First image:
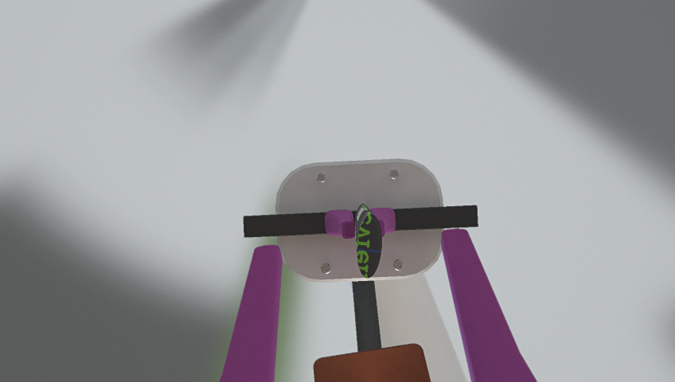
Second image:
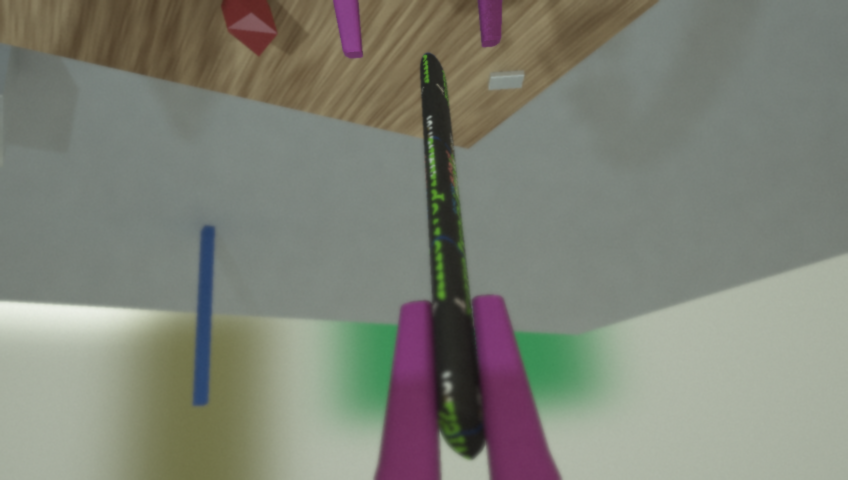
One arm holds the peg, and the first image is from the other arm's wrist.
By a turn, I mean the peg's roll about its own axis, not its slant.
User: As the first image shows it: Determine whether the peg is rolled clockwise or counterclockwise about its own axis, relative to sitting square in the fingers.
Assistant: clockwise
